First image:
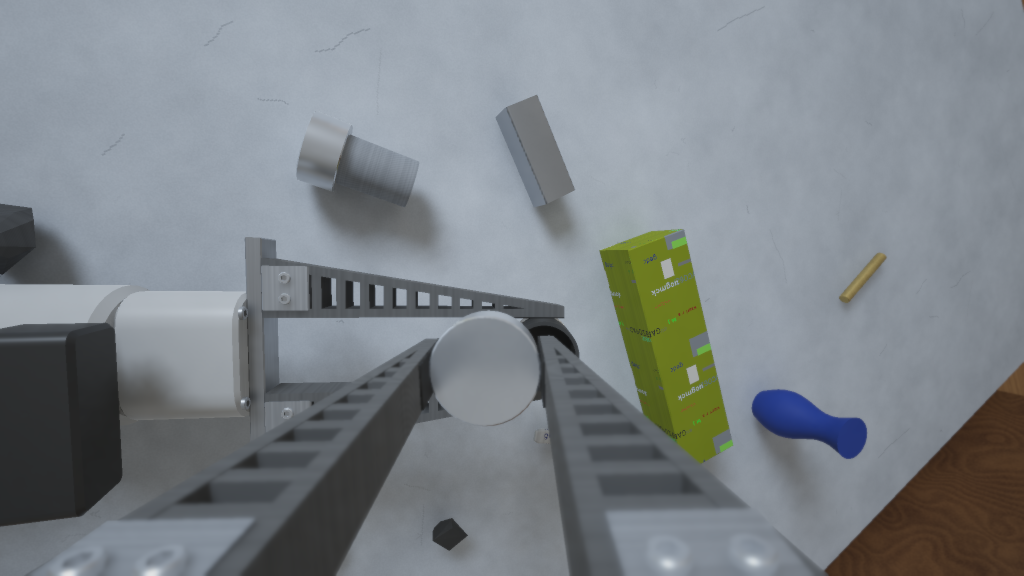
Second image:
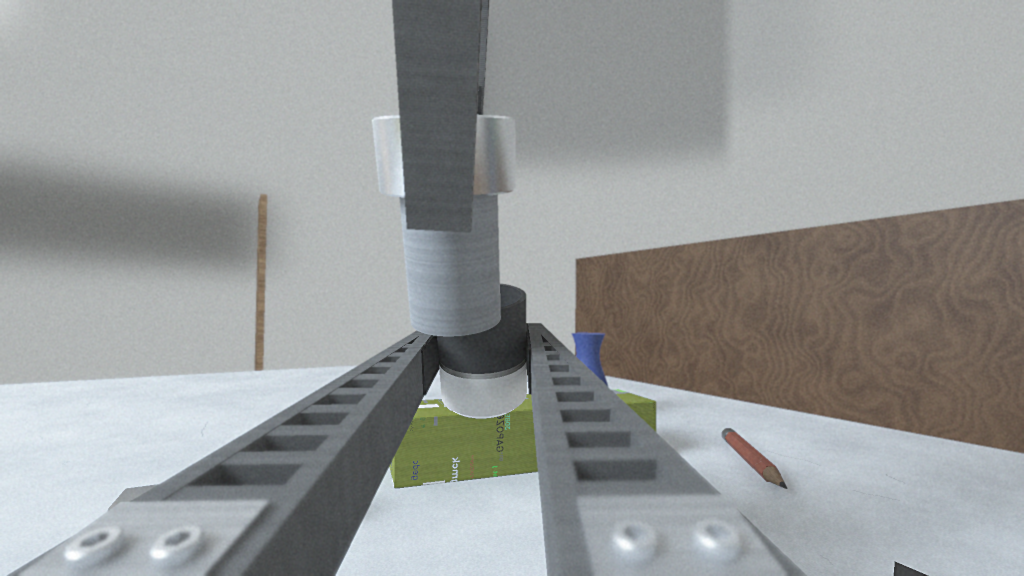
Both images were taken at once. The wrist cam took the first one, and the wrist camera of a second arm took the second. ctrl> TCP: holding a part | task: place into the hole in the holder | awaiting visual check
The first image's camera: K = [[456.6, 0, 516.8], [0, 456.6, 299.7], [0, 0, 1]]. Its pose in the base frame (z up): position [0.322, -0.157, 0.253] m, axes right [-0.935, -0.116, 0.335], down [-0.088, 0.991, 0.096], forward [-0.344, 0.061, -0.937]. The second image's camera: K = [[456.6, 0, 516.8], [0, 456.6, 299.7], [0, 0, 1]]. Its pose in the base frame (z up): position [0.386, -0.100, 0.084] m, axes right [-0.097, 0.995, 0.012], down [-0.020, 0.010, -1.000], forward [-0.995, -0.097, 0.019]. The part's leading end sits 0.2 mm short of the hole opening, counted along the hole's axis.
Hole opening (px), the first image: [544, 356]
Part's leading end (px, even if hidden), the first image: [494, 343]
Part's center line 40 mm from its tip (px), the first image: [487, 364]
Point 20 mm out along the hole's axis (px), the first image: [547, 367]
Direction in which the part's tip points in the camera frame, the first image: [0.01, -0.07, 1.00]
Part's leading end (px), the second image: [456, 318]
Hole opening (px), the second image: [480, 295]
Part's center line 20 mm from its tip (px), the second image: [452, 244]
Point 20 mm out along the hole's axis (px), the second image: [478, 231]
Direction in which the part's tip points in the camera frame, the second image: [0.01, 0.95, 0.32]
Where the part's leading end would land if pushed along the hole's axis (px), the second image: [456, 319]
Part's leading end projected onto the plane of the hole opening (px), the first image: [494, 343]
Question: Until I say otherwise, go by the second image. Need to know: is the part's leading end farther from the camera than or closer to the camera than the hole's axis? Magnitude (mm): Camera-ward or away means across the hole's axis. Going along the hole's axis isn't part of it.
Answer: Closer, 19.2 mm
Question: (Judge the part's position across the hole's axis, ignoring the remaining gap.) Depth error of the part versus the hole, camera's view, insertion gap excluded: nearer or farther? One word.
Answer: nearer
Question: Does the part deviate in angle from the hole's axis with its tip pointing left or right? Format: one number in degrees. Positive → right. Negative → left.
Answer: 0.0
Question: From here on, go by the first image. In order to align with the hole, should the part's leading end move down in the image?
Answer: Yes
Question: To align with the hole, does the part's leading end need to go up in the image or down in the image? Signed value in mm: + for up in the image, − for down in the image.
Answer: -5.4
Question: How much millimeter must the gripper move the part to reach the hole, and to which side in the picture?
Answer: 19.8 mm to the right
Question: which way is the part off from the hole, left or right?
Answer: left
